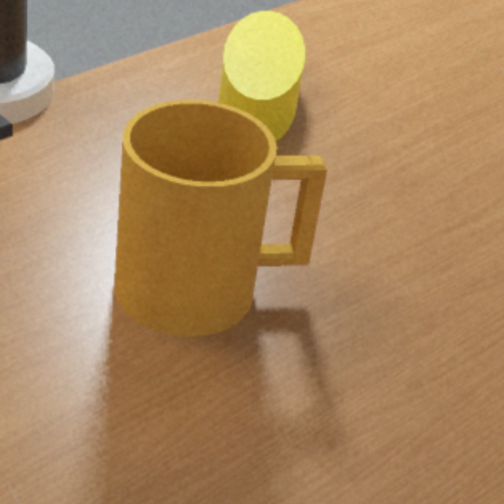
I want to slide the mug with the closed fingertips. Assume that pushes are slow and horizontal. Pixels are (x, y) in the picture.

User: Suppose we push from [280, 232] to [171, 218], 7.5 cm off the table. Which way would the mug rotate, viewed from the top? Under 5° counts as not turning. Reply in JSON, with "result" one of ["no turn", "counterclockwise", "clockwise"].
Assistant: {"result": "clockwise"}
